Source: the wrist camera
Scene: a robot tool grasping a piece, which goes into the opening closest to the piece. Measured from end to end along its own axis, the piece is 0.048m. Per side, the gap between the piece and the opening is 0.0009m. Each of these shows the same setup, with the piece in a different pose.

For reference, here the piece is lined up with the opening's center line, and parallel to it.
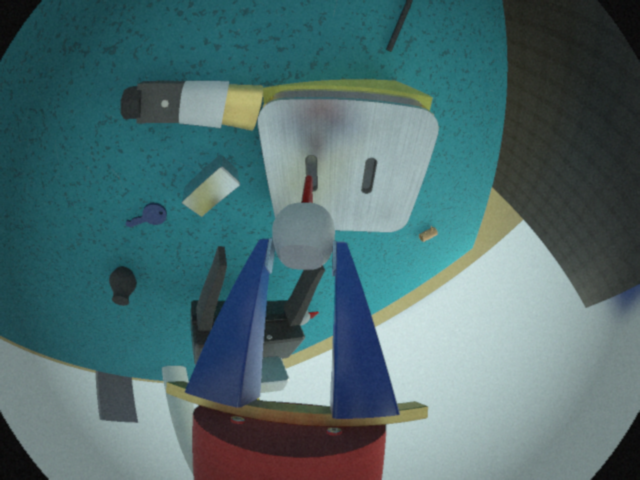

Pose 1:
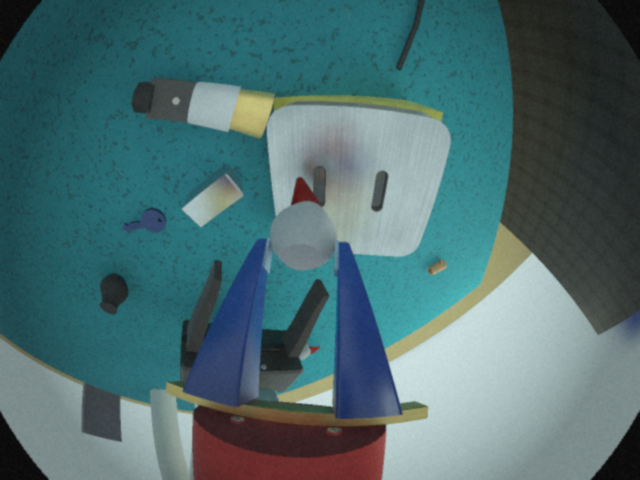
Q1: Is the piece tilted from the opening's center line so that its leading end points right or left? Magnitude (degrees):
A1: 5 deg left

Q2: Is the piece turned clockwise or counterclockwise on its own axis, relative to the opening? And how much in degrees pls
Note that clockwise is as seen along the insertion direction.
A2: 27 deg counterclockwise

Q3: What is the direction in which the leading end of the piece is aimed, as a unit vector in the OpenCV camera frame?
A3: [0.05, -0.77, 0.63]

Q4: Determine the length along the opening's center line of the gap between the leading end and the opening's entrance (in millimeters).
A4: 7.8
